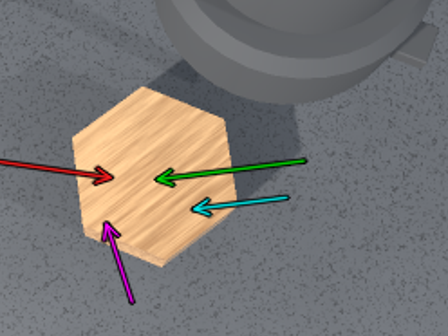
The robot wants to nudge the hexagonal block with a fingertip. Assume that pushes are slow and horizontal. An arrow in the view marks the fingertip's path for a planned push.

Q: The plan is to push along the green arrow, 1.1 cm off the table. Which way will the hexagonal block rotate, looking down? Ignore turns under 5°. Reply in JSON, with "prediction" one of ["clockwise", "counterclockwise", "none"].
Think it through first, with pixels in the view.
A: The push goes from (304, 160) to (157, 179).
In the view, it goes mostly left.
The center of mass is at (152, 179).
The push's line passes through the center of mass.
Pushing left, through the center of mass, slides it with almost no turn.
Answer: {"prediction": "none"}
